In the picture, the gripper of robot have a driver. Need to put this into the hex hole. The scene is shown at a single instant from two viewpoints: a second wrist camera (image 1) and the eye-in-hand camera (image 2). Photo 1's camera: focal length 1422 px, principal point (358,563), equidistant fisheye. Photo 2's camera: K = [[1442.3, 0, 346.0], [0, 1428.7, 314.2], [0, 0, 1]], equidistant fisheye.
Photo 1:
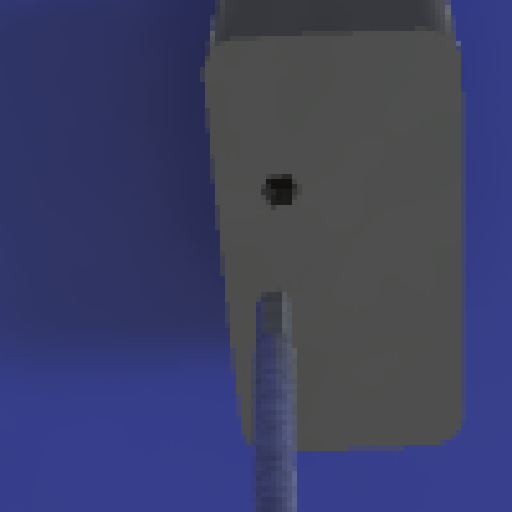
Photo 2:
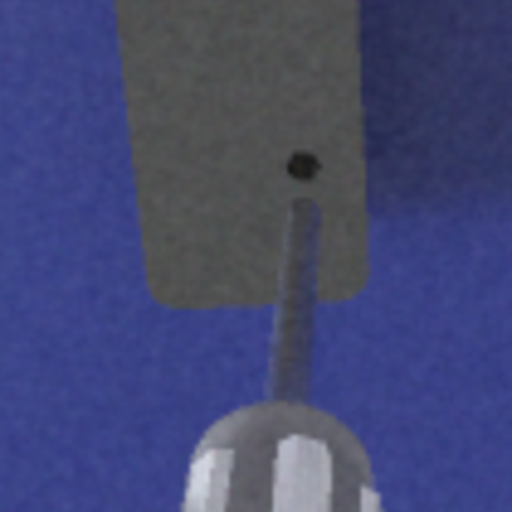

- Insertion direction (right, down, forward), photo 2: [-0.02, -0.47, 0.88]
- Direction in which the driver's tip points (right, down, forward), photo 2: [0.01, -0.44, 0.90]
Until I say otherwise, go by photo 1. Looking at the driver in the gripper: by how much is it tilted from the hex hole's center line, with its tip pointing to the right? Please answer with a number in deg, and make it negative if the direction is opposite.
-1.8
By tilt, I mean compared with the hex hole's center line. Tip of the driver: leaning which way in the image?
Left
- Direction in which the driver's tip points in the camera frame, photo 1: [-0.05, -0.68, 0.73]
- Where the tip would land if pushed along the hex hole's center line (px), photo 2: (304,143)
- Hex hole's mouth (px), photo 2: (303,166)
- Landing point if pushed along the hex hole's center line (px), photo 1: (279,214)
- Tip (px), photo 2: (303,211)
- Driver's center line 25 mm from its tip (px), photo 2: (297,291)
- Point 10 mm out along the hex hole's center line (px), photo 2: (303,193)
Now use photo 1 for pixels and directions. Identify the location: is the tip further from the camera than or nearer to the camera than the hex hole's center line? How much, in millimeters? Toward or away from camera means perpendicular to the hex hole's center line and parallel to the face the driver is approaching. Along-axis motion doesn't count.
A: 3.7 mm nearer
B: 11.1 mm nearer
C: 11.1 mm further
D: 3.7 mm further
D
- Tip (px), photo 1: (273,303)
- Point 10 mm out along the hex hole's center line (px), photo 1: (278,223)
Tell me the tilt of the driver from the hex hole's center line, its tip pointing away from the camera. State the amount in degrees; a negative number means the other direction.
-1.8
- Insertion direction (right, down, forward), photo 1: [-0.02, -0.65, 0.76]
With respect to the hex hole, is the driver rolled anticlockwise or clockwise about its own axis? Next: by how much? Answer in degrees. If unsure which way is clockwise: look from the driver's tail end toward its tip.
Can't tell exactly from this view: somewhere between 19.0° clockwise and 21.0° anticlockwise. I'd look again from closer, or from another side.
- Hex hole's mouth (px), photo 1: (280,190)
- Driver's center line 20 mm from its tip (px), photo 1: (274,395)
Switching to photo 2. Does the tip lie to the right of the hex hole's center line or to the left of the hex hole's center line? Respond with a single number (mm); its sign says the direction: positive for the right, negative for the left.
0.1
